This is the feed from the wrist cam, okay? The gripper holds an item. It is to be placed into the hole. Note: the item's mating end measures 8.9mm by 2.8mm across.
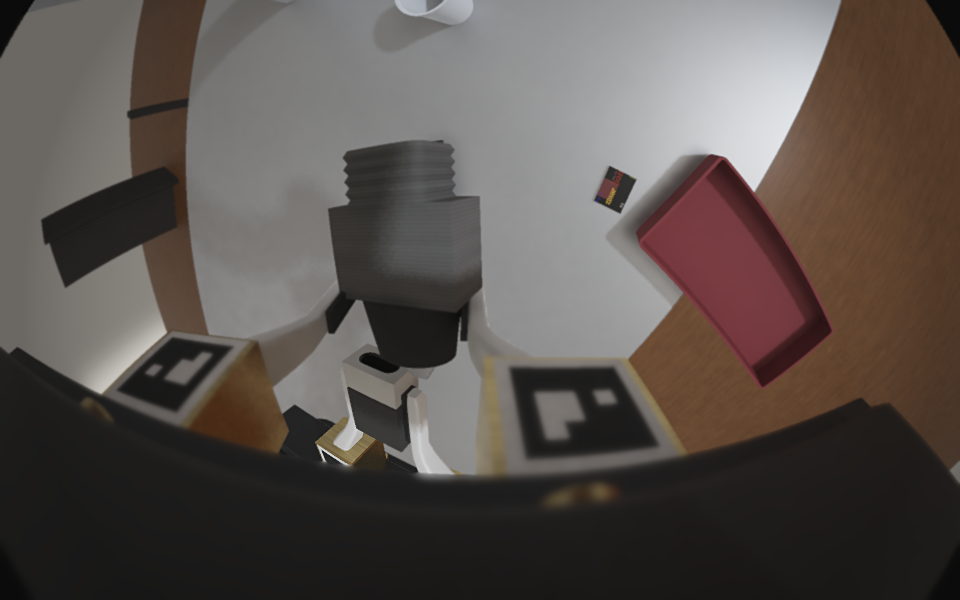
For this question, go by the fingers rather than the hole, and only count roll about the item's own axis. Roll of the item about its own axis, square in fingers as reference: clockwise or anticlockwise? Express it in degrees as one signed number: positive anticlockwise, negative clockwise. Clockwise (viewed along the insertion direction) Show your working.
Across its tip, its midline runs from (412, 374) to (428, 378)
Square in the fingers, that would run from (411, 376) to (429, 376)
So it's rolled about 22° clockwise
=> -22

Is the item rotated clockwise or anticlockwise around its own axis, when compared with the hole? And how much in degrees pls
anticlockwise, 4 degrees

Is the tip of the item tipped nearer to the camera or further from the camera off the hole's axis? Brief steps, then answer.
If it were straight, the item would be seen about 52° from end-on
It's seen about 57° from end-on
Its back end leans 57 - 52 = 5° further from the camera, so its tip points nearer to the camera
=> nearer

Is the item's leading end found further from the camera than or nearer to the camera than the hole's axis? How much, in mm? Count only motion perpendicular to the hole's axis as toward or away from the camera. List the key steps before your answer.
Tip at (420, 376), hole at (379, 362)
Gap along the axis ≈ 1.0 mm
Pushed straight in, it lands at (420, 380)
Its miss has a component of 20.5 px nearer to the camera
Scale that way ≈ 2.68 px/mm
Offset = 20.5 / 2.68 = 7.6 mm
=> nearer, 7.6 mm

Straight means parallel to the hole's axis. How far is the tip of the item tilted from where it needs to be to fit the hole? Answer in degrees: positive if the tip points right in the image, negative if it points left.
+4°

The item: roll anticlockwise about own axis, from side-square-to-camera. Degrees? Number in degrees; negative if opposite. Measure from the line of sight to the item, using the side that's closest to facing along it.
-33
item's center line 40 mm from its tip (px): (400, 182)
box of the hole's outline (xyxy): [361, 353, 397, 371]
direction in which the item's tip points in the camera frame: [0.03, 0.93, 0.36]
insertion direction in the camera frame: [-0.07, 0.90, 0.42]
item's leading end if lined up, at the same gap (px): (378, 358)
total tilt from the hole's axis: 7 degrees
